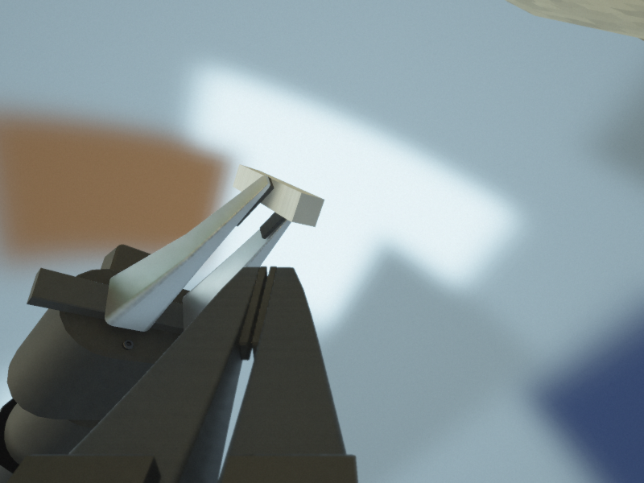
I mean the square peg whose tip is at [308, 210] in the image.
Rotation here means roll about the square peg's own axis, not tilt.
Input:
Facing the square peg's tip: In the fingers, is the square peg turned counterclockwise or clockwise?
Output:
counterclockwise
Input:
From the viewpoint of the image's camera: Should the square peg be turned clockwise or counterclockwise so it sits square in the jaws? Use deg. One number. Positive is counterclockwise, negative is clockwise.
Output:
-13.4
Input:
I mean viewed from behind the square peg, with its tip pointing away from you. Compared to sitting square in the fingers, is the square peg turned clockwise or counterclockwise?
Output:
clockwise
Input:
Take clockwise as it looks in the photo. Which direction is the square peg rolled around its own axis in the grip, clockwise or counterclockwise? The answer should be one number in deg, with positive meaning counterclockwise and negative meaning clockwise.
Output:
13.4
